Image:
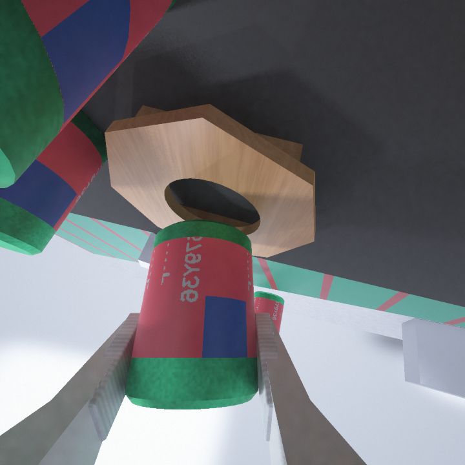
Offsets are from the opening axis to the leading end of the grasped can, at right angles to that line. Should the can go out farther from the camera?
No

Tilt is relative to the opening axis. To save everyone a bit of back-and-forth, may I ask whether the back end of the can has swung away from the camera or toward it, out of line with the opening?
Toward

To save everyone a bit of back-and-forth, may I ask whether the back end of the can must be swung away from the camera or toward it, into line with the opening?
Away

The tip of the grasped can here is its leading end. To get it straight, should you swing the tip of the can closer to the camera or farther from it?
closer

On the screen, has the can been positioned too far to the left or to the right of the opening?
It has been positioned too far to the right.

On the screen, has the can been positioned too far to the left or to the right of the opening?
It has been positioned too far to the right.

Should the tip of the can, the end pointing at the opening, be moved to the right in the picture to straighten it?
Yes
